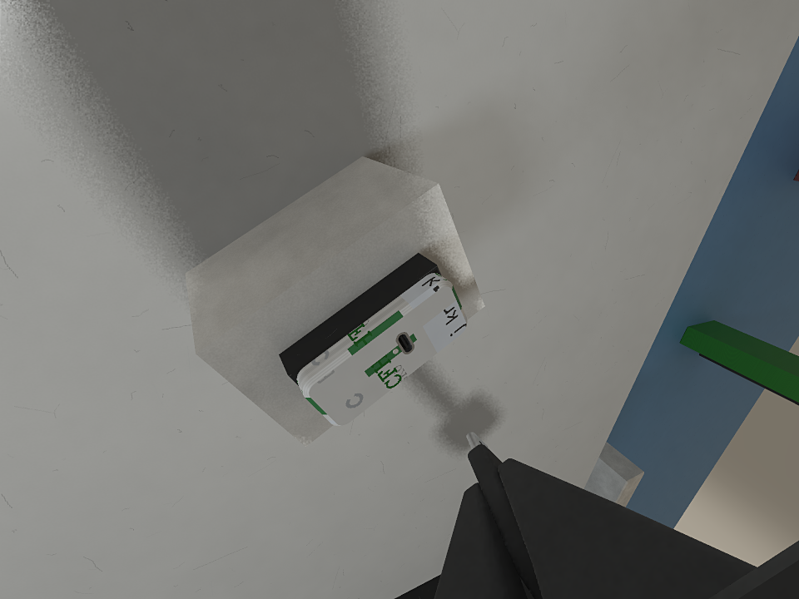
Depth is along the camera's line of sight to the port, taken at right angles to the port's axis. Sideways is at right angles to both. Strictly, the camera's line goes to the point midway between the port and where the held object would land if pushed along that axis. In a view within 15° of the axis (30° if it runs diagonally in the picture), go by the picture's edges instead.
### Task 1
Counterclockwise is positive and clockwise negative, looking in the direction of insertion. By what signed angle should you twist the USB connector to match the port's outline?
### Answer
-11°
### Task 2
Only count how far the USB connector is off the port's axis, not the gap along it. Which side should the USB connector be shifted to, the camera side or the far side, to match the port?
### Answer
The camera side, 2 mm.
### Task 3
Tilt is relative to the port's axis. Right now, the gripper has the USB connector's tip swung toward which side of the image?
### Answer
Right
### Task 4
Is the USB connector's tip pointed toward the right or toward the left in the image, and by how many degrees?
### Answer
Toward the right, 11°
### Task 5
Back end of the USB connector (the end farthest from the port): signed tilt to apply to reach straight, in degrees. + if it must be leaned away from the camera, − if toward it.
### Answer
18°
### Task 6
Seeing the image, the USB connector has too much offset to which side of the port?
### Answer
The left
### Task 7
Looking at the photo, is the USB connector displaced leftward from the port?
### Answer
Yes
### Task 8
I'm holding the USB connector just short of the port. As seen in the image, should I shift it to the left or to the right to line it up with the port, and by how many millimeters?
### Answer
To the right, 4 mm
